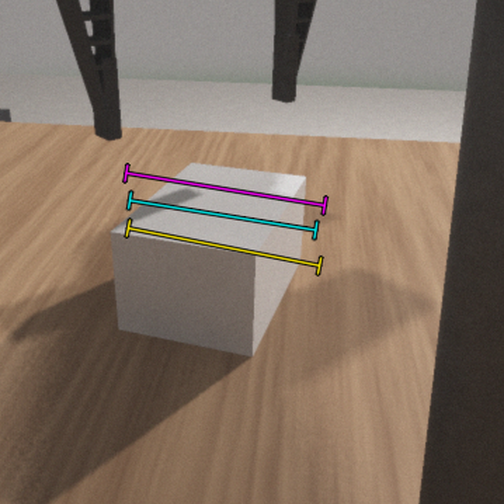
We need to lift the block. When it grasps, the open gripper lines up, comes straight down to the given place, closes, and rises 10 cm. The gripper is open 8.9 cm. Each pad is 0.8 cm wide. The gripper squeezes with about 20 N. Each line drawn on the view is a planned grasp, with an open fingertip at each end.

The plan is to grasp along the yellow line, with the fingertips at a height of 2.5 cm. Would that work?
Yes.
